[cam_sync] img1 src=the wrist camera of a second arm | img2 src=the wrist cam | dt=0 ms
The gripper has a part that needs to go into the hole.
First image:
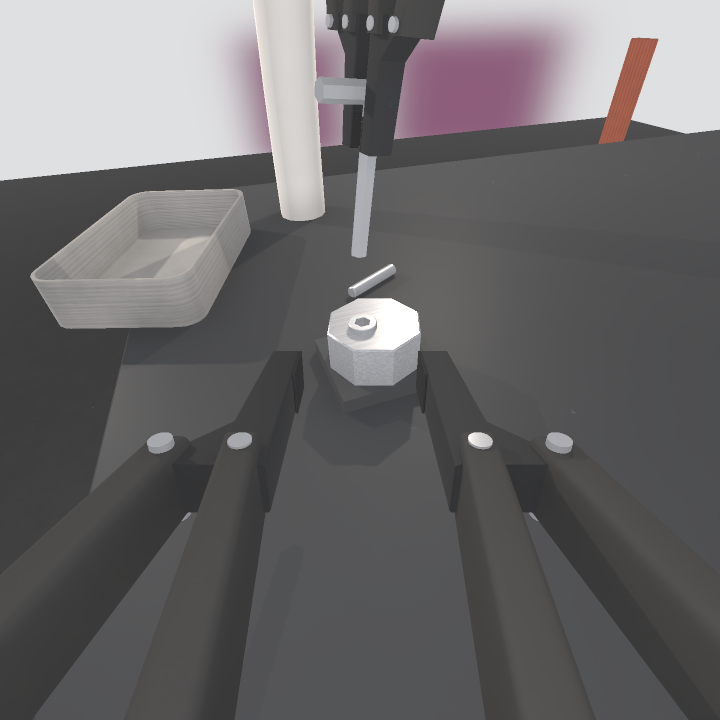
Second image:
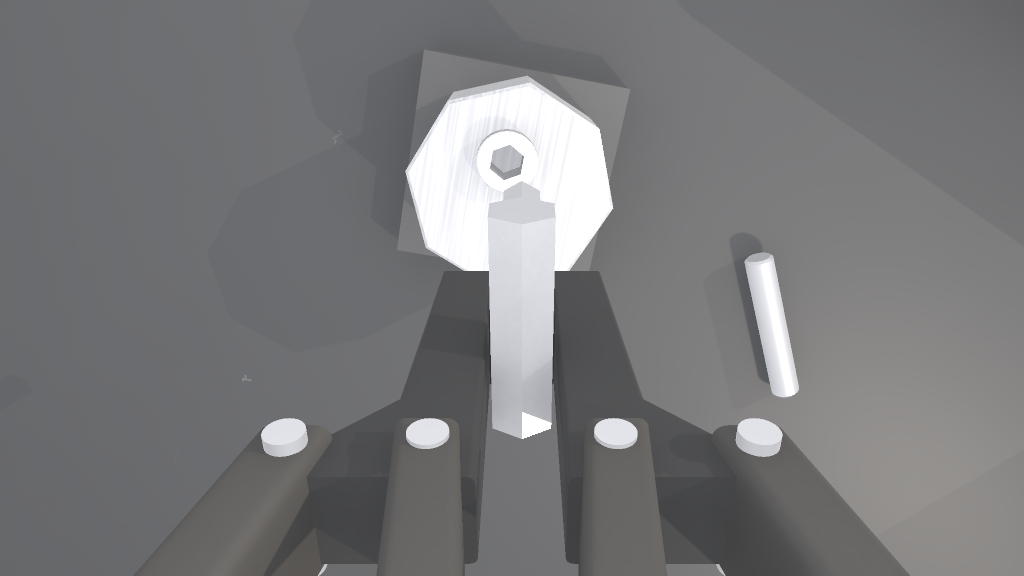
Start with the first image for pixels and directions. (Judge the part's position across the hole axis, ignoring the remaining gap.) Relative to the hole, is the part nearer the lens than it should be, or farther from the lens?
Farther
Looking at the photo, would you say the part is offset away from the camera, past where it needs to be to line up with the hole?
Yes
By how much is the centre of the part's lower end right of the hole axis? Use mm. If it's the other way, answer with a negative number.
-1
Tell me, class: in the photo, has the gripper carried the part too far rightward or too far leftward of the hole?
It has carried it too far leftward.
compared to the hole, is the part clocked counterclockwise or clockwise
counterclockwise
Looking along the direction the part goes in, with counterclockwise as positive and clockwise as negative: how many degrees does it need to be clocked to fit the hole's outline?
-11°
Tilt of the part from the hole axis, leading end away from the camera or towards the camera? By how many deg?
Towards, 2°
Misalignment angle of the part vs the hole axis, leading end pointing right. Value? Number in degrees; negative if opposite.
-7
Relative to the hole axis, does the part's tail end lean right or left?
Right
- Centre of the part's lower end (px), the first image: (358, 255)
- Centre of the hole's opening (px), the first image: (362, 321)
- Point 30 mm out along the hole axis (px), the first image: (361, 278)
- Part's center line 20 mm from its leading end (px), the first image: (361, 219)
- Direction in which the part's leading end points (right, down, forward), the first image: [-0.09, 0.79, 0.61]
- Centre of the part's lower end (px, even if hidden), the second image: (521, 199)
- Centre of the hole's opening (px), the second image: (506, 162)
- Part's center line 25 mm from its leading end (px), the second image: (521, 243)
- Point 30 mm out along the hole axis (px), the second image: (507, 184)
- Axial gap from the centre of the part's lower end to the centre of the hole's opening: 43 mm
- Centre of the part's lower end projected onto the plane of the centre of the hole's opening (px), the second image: (518, 165)
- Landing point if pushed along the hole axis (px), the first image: (360, 318)
